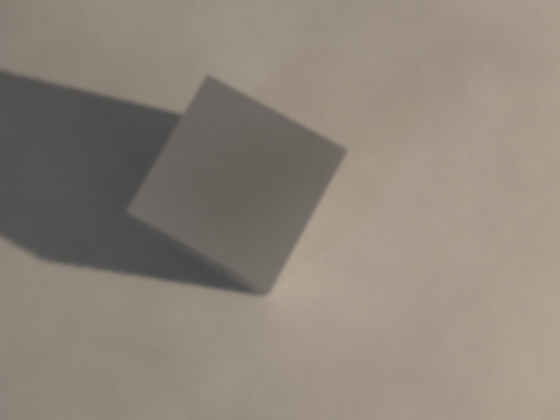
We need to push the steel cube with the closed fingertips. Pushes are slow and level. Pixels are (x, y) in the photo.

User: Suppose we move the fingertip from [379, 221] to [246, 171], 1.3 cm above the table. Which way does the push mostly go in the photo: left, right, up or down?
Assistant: left

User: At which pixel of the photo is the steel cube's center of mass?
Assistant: [237, 195]

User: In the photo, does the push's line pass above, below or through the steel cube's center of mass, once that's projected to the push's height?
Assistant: Above it

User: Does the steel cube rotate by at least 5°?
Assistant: Yes
